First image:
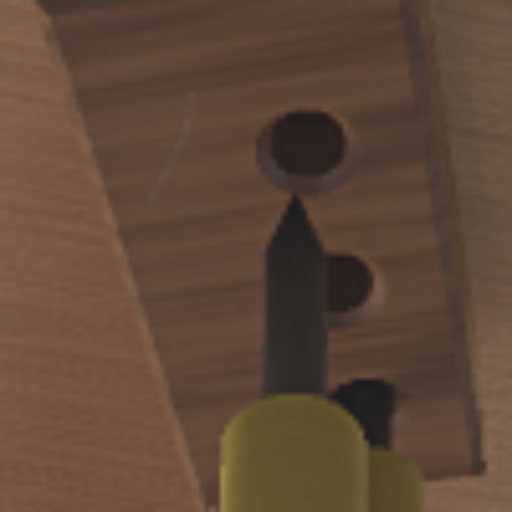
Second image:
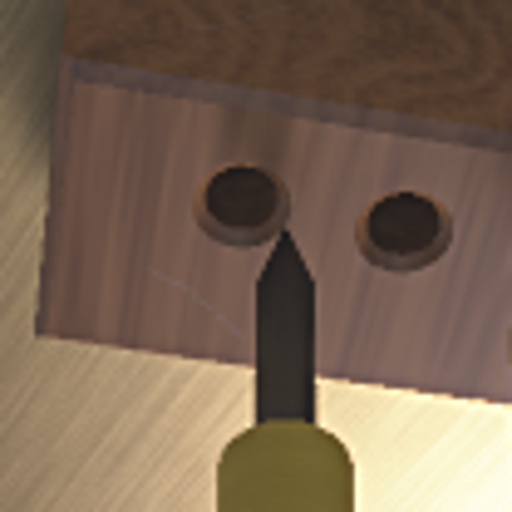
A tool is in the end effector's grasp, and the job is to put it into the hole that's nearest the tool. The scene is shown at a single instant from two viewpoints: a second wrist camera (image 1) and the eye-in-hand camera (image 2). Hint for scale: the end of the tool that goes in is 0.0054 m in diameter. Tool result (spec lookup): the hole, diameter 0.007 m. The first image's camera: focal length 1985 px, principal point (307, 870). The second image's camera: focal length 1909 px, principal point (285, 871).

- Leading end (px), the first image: (295, 198)
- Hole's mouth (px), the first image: (307, 151)
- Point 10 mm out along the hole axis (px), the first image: (307, 225)
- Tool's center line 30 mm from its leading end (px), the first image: (293, 433)
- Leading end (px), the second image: (285, 232)
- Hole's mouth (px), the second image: (241, 206)
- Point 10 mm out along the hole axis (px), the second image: (240, 276)
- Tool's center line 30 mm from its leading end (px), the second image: (285, 457)
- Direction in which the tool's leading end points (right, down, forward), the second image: [0.00, -0.83, 0.56]
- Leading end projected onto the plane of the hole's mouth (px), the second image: (285, 231)
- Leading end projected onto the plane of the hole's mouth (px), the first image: (295, 197)
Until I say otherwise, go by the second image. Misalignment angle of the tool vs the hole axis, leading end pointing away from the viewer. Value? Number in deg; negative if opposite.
0
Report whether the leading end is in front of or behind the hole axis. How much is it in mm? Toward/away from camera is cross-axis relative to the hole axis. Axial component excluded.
Behind, 2.7 mm
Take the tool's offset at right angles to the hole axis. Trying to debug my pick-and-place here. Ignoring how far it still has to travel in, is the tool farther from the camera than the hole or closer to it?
Farther
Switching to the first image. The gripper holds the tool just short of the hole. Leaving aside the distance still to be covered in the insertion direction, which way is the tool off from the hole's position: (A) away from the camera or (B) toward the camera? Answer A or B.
A
